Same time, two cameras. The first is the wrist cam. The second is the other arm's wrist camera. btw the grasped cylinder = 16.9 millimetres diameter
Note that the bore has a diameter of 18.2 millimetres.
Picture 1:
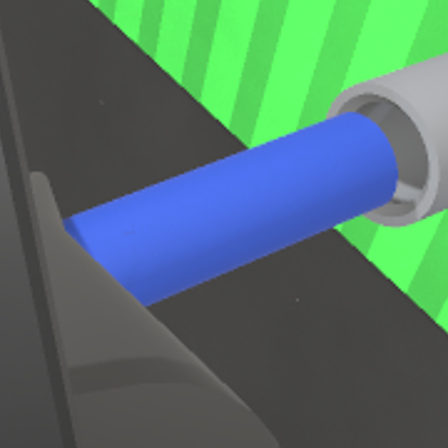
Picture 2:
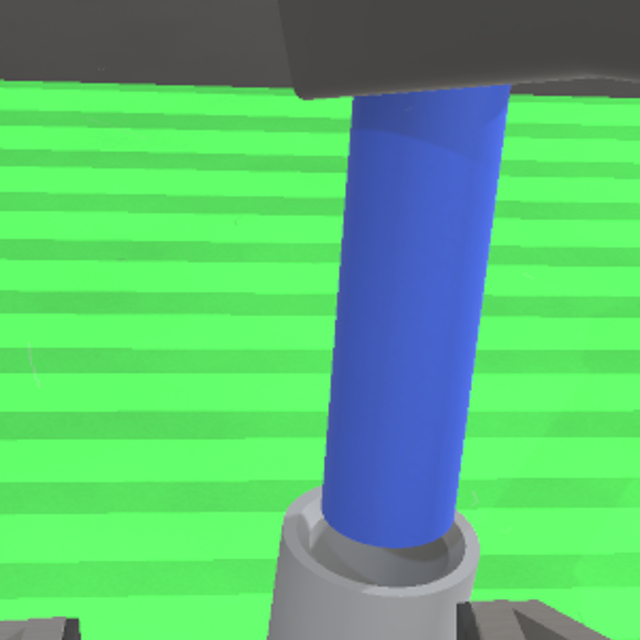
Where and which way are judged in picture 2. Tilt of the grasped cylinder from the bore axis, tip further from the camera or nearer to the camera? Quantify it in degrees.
0 degrees

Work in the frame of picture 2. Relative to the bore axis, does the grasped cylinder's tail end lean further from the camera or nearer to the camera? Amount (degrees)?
0 degrees

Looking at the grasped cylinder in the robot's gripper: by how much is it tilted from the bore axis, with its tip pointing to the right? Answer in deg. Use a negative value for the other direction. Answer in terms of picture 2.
3

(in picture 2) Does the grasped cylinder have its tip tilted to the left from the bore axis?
no
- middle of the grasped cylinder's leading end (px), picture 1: x=360, y=160
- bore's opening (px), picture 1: x=377, y=156
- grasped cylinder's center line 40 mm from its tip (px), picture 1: x=160, y=240
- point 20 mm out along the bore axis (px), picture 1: x=286, y=191
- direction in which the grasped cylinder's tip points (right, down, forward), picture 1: [0.89, -0.33, 0.32]
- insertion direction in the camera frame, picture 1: [0.87, -0.31, 0.38]
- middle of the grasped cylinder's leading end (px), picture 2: x=387, y=509
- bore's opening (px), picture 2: x=381, y=535
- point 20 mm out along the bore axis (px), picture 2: x=404, y=402
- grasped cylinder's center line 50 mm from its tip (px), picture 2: x=426, y=133
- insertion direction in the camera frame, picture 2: [-0.09, 0.80, 0.60]
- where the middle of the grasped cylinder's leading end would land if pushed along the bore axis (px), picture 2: x=383, y=534
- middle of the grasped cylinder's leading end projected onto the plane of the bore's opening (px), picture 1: x=377, y=153

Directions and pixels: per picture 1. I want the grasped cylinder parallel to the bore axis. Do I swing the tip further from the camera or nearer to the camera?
further

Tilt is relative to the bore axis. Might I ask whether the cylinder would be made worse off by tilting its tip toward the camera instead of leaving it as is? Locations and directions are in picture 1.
Yes
